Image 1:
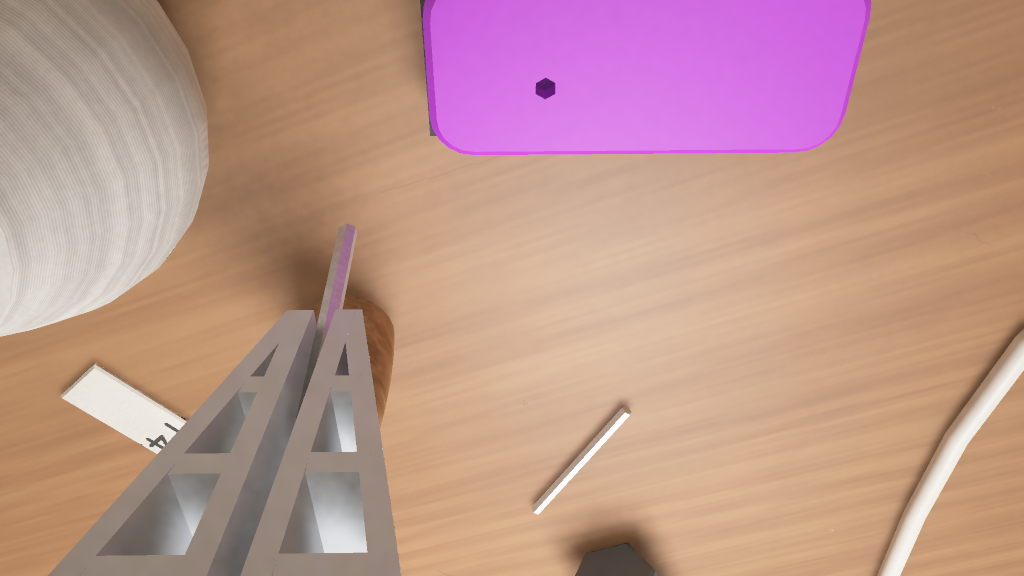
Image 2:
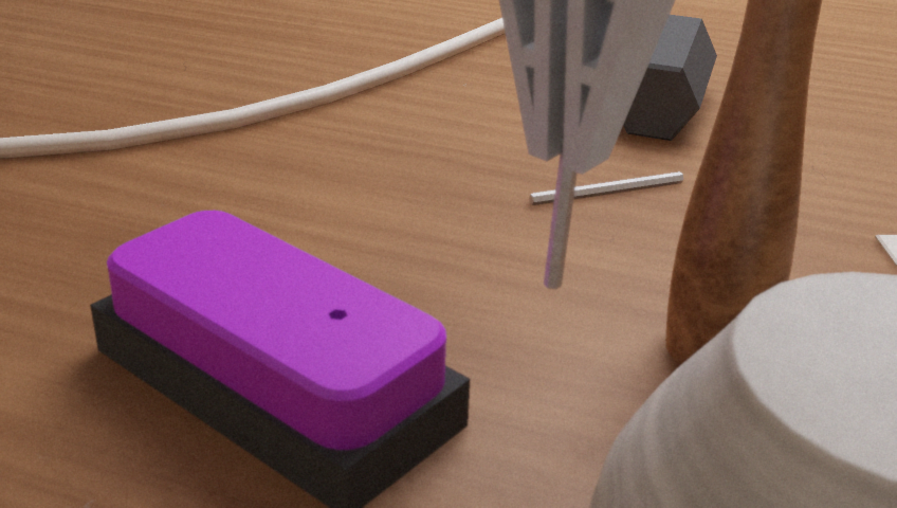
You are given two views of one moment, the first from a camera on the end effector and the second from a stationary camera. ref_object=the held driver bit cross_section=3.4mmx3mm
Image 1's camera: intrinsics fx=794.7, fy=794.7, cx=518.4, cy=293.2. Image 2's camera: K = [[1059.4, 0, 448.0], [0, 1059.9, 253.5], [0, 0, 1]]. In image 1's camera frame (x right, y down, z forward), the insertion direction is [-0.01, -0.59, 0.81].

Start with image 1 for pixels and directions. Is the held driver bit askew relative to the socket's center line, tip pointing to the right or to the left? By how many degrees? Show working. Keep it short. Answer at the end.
Tip at (348, 230)
20 mm back along its center line: (332, 305)
If it were straight, that would be at (327, 296)
The difference has a component of 4.9 px to the right
At about 6.41 px/mm, that's 4.9 / 6.41 = 0.8 mm
Its tail end leans asin(0.8 / 20) = 2° that way, so its tip points to the left
Answer: Left, 2 degrees

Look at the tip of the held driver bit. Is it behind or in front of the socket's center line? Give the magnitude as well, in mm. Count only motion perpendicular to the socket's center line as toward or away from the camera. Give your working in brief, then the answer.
Image 1: tip at (348, 230), socket at (545, 88)
Image 2: tip at (552, 286), socket at (338, 314)
Let g be the gap along the axis, d the offset away from image 1's camera, and s the offset to the right in image 1
s ≈ -31.1 mm
In image 1 it looks 20.4 mm out along the axis: 0.37 g + 0.89 d + 0.27 s = 20.4
In image 2 it looks 3.9 mm out along the axis: 0.82 g + 0.32 d + 0.47 s = 3.9
Solving: g = 11.9 mm, d = 27.4 mm
Answer: Behind, 27.4 mm

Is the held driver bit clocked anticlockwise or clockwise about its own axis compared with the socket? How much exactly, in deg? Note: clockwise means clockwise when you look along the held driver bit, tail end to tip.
0 degrees

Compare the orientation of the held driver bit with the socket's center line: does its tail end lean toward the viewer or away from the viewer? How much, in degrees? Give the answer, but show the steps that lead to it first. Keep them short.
If it were straight, the held driver bit would be seen about 33° from end-on
It's seen about 38° from end-on
Its tail end leans 38 - 33 = 5° away from the viewer, so its tip points toward the viewer
Answer: Away, 5 degrees

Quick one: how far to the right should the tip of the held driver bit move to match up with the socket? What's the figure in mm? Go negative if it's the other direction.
31.1

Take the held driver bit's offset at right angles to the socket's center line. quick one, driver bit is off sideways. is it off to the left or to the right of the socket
to the left
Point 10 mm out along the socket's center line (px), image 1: (547, 111)
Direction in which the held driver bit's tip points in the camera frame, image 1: [-0.03, -0.66, 0.75]
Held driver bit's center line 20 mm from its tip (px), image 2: (565, 187)
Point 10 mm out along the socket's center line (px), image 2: (336, 271)
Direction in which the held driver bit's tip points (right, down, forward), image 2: [-0.07, 0.89, 0.44]
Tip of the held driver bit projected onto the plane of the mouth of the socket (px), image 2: (547, 338)
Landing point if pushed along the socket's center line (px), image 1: (358, 196)
